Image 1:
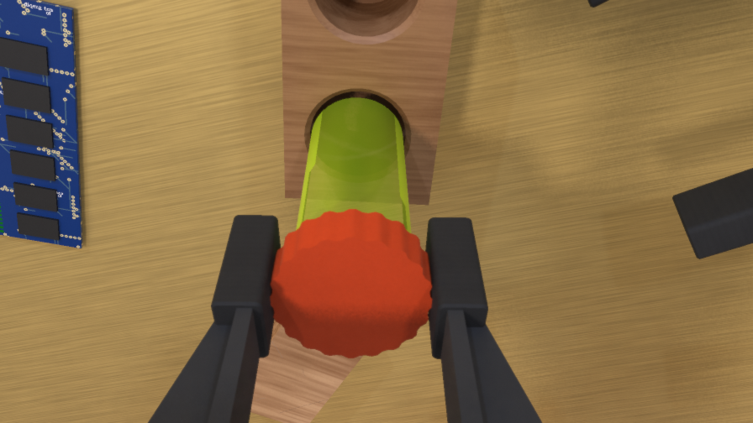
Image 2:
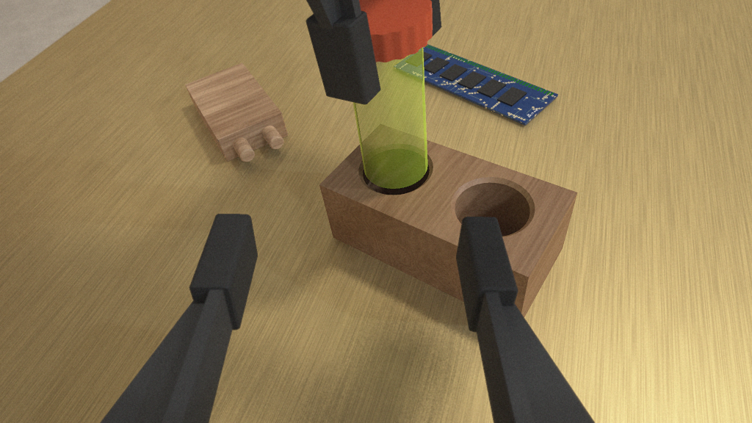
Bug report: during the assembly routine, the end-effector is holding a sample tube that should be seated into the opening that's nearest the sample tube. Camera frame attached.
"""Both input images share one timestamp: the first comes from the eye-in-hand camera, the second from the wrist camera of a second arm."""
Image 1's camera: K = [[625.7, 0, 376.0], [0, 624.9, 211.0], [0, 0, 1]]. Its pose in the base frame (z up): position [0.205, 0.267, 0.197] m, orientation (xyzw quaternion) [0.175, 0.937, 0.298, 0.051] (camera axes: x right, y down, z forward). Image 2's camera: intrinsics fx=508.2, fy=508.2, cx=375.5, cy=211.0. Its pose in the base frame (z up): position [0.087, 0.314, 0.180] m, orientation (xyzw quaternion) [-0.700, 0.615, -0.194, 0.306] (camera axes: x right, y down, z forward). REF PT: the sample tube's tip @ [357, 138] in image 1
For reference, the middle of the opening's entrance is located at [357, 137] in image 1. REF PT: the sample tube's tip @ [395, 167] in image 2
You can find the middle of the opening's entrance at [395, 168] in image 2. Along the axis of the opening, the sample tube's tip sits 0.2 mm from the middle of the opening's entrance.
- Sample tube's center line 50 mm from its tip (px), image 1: [353, 243]
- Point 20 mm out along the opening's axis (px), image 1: [356, 173]
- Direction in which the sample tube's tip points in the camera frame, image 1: [-0.01, -0.58, 0.82]
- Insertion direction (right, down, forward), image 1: [-0.01, -0.58, 0.82]
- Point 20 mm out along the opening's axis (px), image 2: [391, 130]
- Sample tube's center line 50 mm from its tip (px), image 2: [385, 62]
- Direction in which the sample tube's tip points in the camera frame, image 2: [0.10, 0.67, 0.74]
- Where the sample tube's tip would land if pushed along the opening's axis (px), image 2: [395, 167]
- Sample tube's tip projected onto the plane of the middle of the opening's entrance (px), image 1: [357, 137]
